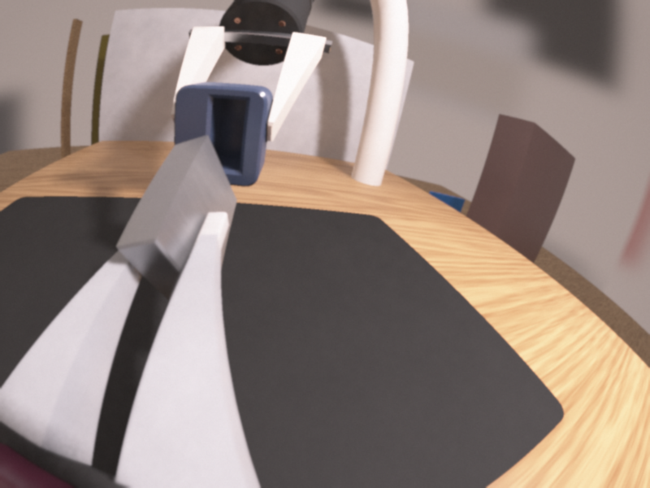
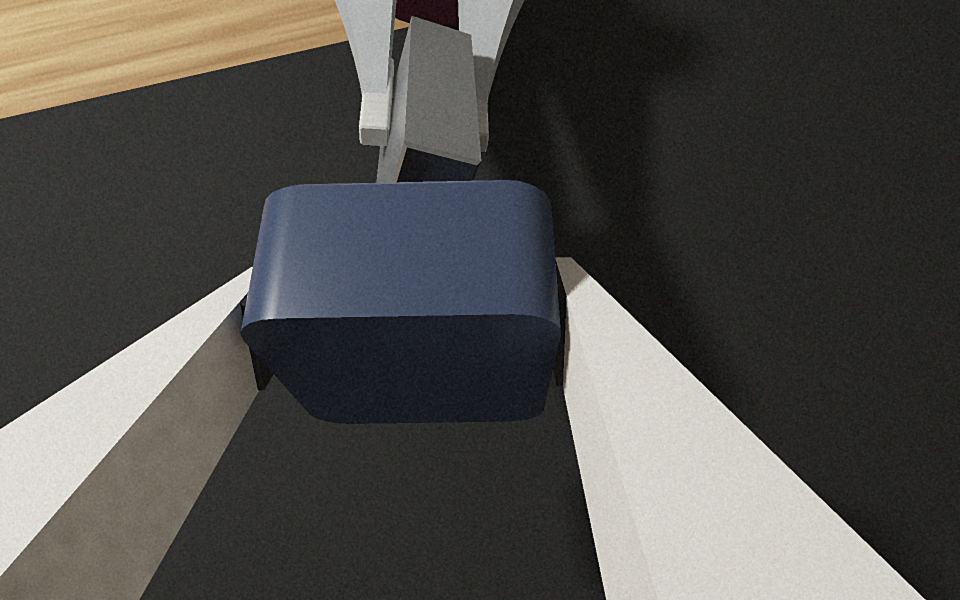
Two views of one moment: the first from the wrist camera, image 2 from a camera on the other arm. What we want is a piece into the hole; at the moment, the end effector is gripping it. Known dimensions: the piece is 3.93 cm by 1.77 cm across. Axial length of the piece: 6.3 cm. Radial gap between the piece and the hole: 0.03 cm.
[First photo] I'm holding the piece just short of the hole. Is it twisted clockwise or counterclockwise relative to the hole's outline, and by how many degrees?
Counterclockwise, 21 degrees.

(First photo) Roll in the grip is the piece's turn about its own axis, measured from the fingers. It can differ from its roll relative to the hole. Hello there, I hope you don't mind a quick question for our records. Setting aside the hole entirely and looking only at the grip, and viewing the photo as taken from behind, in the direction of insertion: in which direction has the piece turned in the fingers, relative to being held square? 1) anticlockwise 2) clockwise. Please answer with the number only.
1

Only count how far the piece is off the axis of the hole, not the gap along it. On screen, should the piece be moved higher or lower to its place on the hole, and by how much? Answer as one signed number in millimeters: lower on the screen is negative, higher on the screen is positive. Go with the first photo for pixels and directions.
+13.3 mm

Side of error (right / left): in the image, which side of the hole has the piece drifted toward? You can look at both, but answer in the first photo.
Left

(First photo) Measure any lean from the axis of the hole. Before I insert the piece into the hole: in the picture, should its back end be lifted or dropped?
Lifted

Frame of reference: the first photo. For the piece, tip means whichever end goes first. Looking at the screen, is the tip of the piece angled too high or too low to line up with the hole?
Too high
